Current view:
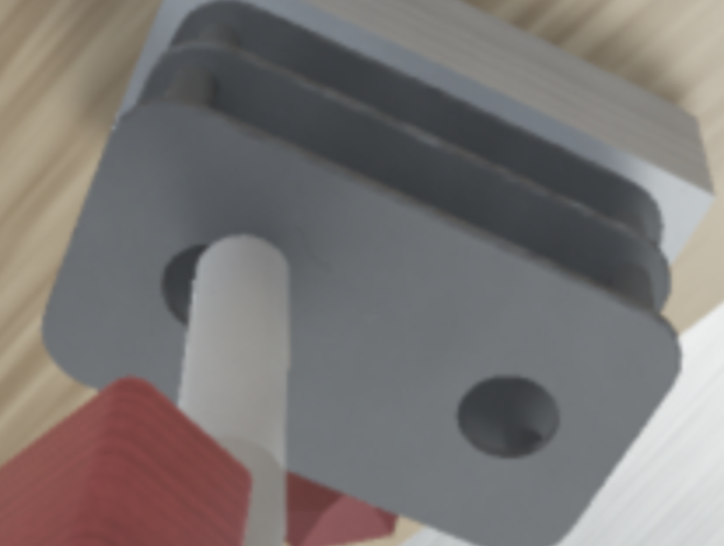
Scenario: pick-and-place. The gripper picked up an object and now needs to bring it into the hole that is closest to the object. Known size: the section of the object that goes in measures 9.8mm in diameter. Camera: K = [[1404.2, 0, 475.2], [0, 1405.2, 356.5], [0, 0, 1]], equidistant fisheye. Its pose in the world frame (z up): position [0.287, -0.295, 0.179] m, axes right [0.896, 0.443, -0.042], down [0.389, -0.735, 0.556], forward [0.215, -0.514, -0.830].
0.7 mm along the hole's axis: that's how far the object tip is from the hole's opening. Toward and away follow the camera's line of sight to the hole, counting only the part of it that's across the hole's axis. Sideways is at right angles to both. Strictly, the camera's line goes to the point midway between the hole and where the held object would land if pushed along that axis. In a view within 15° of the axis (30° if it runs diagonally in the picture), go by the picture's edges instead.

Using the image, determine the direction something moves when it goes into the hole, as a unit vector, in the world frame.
[0.00, 0.00, -1.00]
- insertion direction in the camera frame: [0.04, -0.56, 0.83]
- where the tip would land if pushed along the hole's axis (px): (244, 268)
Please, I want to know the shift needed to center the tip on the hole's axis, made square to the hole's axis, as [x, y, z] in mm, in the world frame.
[-2.1, -4.2, 0.0]
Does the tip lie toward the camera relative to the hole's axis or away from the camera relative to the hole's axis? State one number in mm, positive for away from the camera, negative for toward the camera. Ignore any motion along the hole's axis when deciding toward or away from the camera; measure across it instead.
-4.1
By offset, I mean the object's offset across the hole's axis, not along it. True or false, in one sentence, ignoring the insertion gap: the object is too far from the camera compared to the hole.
False, it is not too far from the camera.
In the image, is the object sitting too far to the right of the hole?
Yes
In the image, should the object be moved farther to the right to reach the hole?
No
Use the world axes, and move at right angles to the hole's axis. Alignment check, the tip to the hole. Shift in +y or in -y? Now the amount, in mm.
-y, 4.2 mm
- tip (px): (243, 271)
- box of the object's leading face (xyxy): [201, 235, 286, 306]
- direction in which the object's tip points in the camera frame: [-0.09, -0.60, 0.80]
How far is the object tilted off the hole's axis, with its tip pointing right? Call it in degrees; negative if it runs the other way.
-8
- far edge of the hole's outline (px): (198, 332)
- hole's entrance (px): (212, 291)
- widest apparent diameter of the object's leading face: 85 px
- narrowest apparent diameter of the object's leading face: 71 px
